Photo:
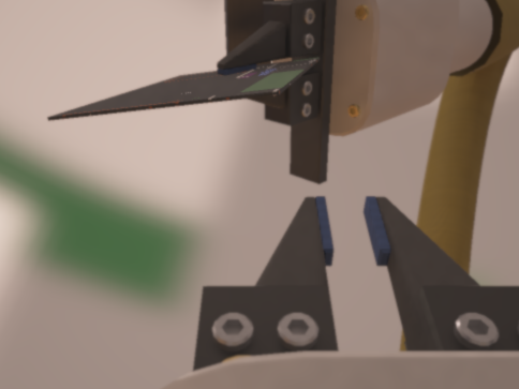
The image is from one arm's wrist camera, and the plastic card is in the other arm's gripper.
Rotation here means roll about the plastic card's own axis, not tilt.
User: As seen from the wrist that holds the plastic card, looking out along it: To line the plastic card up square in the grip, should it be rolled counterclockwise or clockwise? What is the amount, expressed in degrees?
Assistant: 8° counterclockwise
